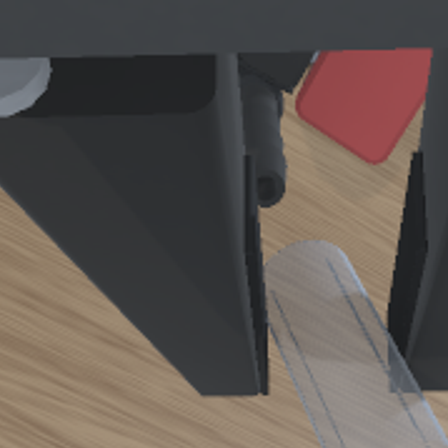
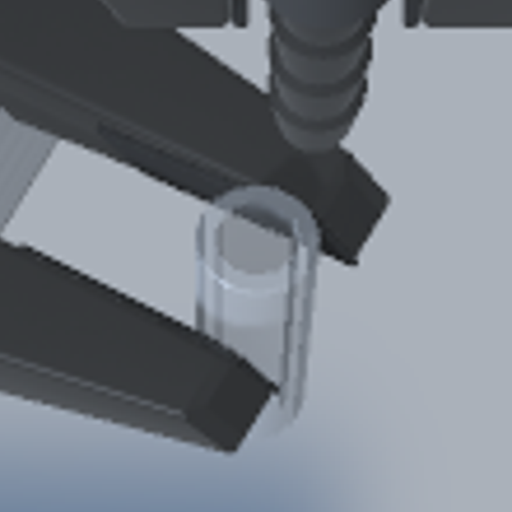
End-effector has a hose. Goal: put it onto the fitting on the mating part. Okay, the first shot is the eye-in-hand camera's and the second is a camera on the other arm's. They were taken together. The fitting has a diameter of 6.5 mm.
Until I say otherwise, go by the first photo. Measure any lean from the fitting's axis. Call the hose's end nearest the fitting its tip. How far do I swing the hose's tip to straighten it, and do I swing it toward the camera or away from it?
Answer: 7°, away from the camera
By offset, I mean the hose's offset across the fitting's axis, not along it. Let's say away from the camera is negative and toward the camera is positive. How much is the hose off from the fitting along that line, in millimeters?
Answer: +3.1 mm
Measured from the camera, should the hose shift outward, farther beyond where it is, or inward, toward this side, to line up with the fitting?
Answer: Outward
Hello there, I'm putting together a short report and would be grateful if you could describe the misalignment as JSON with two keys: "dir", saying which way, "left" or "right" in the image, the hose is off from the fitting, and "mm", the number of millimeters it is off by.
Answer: {"dir": "right", "mm": 2.7}
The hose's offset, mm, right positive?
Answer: 2.7 mm
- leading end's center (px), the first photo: (302, 282)
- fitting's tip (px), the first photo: (265, 188)
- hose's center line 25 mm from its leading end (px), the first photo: (383, 444)
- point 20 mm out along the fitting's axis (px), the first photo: (276, 271)
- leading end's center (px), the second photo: (257, 238)
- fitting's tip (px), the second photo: (315, 116)
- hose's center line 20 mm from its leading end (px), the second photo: (253, 344)
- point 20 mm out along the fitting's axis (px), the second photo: (309, 204)
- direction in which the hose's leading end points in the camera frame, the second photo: [0.01, -0.45, -0.89]
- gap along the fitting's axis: 28.3 mm
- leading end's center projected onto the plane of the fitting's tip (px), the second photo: (255, 120)
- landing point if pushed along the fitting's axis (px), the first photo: (283, 161)
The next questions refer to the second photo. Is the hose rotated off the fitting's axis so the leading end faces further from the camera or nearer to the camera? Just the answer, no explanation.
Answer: further
